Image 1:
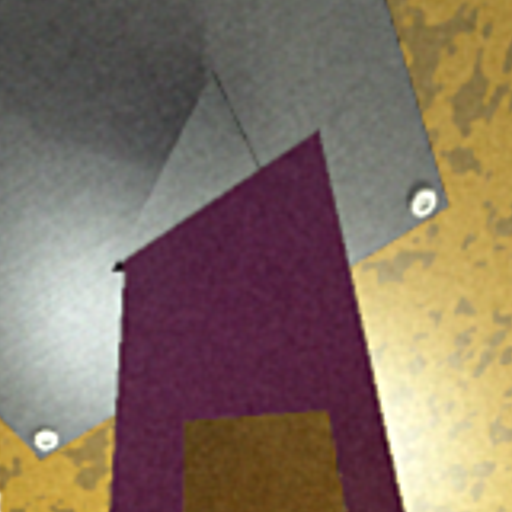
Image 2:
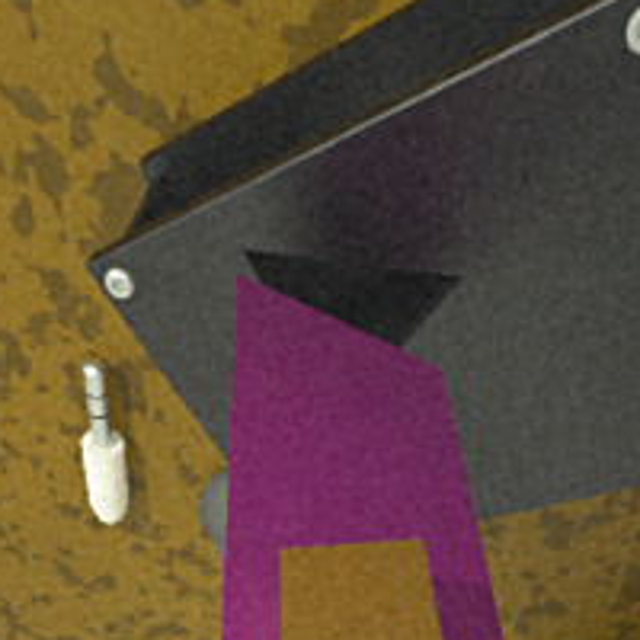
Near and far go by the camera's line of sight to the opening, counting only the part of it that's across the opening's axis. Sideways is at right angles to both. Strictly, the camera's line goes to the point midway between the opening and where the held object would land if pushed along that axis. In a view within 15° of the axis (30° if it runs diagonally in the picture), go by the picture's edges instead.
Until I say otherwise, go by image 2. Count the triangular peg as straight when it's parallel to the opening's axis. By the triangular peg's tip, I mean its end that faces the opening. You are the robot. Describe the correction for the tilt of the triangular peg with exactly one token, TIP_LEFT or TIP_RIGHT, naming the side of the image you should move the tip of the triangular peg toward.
TIP_RIGHT
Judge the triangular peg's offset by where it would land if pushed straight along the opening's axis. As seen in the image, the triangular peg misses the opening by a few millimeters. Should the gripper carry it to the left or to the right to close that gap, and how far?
To the right, 3.5 mm
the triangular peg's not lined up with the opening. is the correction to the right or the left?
to the right
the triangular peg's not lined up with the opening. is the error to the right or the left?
to the left
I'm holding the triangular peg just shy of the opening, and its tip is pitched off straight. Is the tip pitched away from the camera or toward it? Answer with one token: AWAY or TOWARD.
AWAY
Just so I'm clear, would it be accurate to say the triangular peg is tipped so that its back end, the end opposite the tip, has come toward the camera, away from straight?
Yes
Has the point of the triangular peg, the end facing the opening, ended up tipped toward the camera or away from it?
Away from it
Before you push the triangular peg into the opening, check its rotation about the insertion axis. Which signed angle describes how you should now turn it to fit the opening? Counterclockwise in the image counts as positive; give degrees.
+24°
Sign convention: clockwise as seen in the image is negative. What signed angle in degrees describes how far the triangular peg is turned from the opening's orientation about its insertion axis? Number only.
-24
